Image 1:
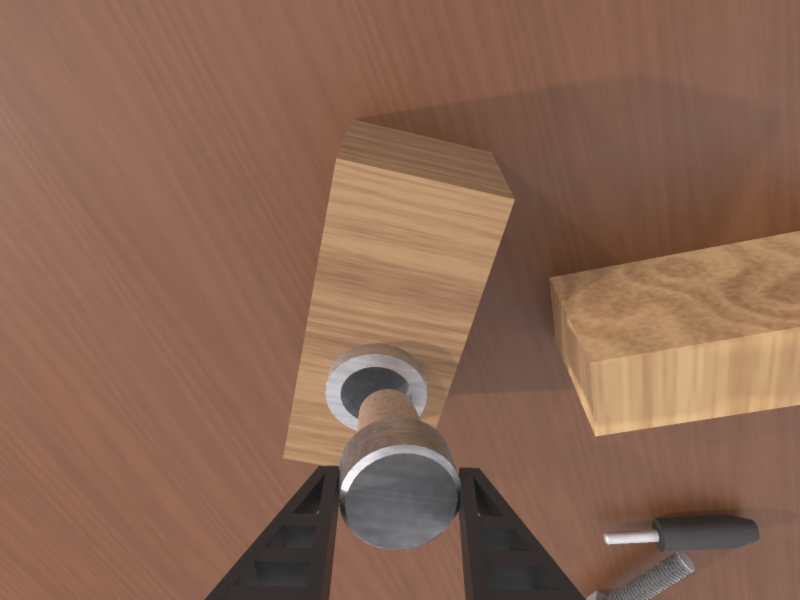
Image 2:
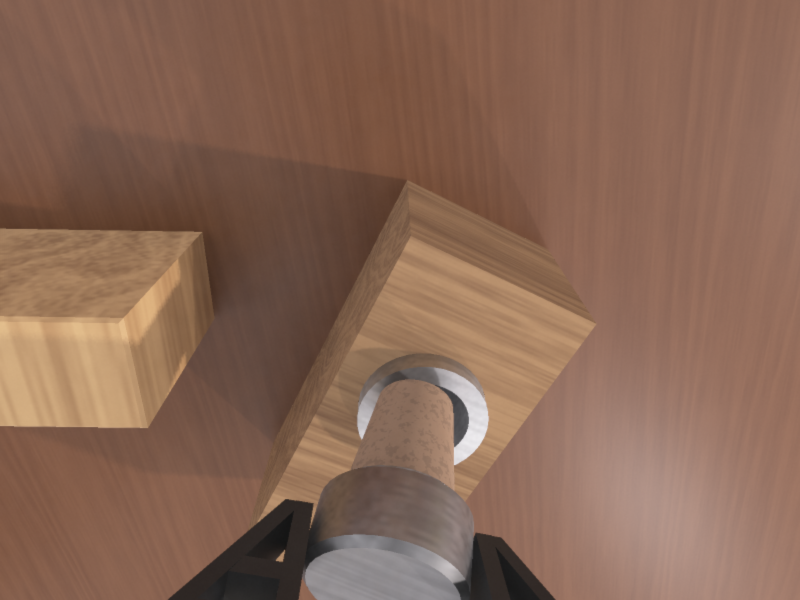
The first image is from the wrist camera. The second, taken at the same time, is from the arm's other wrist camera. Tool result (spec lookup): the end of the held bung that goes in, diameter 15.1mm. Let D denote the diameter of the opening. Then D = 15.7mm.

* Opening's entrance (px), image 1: (376, 395)
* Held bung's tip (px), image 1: (387, 414)
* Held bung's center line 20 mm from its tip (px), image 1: (395, 466)
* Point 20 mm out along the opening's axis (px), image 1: (371, 463)
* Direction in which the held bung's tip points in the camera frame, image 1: [-0.10, -0.30, 0.95]
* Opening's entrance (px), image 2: (422, 422)
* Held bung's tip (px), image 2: (415, 407)
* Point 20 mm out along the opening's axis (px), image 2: (428, 514)
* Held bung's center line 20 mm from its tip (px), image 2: (395, 515)
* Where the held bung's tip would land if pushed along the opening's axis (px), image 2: (414, 401)
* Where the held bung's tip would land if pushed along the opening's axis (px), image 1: (387, 409)
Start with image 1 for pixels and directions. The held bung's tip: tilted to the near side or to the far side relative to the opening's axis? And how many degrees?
12° to the far side
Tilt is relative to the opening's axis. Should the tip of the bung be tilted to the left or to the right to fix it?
The tip should be tilted to the right.
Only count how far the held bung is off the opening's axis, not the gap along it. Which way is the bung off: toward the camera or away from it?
Away from the camera, 4 mm.
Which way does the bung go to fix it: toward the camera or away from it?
Toward the camera, 4 mm.
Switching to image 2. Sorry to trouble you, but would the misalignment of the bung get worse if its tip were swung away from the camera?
No
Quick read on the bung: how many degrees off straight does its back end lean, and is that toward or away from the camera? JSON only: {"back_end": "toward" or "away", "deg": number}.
{"back_end": "away", "deg": 10}
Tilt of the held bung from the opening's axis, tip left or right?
Right
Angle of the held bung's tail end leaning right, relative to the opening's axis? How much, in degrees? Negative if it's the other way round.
-10
